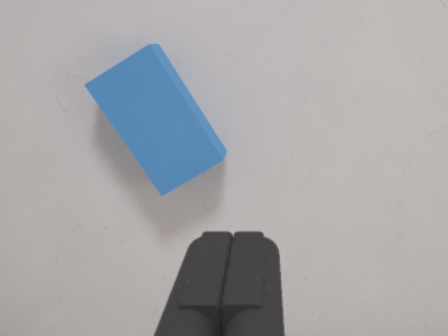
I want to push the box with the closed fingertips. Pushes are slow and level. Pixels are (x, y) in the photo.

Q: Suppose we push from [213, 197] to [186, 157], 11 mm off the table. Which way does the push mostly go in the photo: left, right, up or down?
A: up

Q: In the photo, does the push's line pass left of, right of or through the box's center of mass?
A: Through it

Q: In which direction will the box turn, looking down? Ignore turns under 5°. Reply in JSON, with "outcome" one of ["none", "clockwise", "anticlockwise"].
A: {"outcome": "none"}
